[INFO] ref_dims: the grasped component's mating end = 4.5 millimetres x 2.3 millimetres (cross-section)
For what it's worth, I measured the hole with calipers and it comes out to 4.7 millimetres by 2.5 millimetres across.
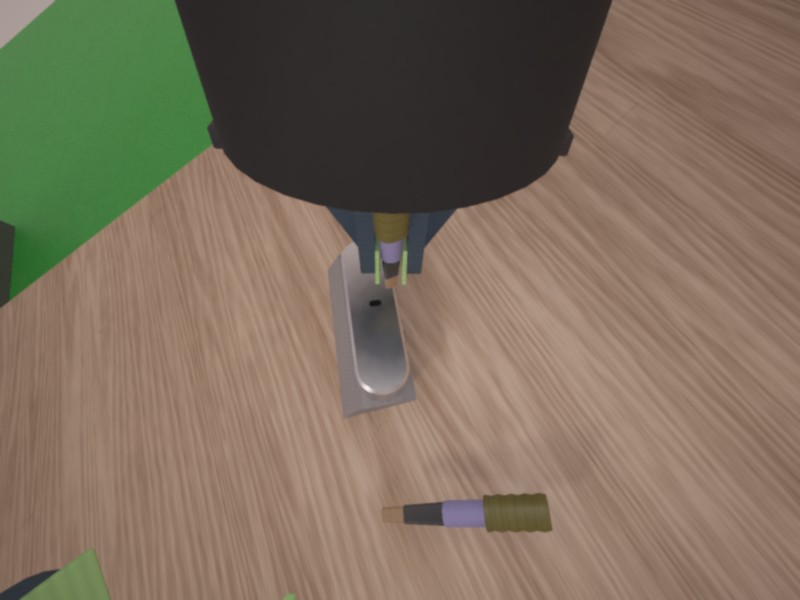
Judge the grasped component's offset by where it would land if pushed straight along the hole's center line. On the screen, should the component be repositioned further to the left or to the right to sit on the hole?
It should be repositioned further to the left.

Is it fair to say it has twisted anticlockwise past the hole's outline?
Yes

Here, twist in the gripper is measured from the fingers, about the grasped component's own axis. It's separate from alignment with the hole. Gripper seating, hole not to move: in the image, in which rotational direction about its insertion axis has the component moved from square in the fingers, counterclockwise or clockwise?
Counterclockwise

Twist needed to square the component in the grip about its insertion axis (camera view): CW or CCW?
CW

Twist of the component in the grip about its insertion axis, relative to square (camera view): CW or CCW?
CCW

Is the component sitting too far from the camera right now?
Yes
